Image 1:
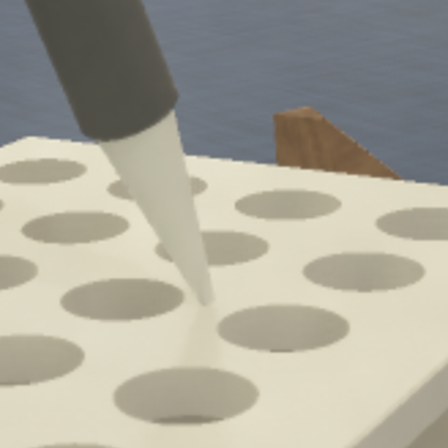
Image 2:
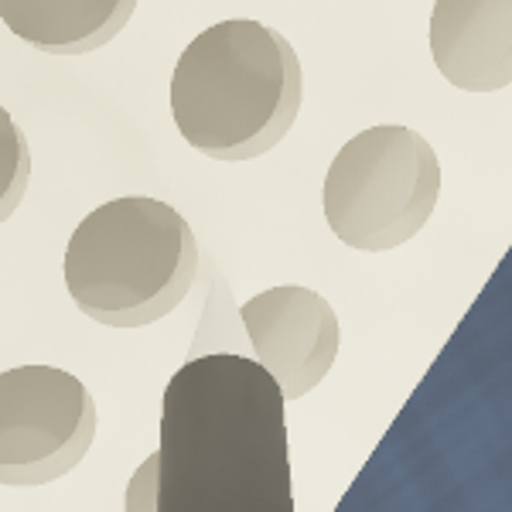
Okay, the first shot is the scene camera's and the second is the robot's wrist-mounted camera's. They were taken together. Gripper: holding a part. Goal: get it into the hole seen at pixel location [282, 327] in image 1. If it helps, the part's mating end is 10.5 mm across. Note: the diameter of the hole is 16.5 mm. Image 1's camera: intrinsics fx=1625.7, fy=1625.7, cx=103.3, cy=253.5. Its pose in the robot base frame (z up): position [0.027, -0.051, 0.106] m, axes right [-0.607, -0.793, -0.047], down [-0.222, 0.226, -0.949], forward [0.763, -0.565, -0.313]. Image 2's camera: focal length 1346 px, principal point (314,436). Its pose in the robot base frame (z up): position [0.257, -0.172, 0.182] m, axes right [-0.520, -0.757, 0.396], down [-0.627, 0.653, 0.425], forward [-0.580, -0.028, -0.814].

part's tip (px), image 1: (207,300)
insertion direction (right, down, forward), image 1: [0.05, 0.95, 0.31]
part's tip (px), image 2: (219,284)
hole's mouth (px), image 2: (281,345)
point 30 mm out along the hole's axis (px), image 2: (382,445)
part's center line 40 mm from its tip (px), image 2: (224,470)
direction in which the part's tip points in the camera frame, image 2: [-0.07, -0.55, 0.83]
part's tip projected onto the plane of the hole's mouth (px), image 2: (218,283)
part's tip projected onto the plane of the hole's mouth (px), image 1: (207,304)

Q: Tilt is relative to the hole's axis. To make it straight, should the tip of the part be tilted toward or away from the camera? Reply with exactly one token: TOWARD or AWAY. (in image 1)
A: TOWARD

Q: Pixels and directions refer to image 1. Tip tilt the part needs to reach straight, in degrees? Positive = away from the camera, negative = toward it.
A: -9°

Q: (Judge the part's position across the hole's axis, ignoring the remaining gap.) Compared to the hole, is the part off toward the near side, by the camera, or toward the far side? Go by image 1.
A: Toward the far side, 8.8 mm.

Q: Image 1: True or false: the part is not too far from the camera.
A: False

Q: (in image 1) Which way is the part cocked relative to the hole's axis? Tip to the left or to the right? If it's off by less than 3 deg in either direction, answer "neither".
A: right

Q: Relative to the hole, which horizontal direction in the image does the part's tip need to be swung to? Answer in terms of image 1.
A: Left
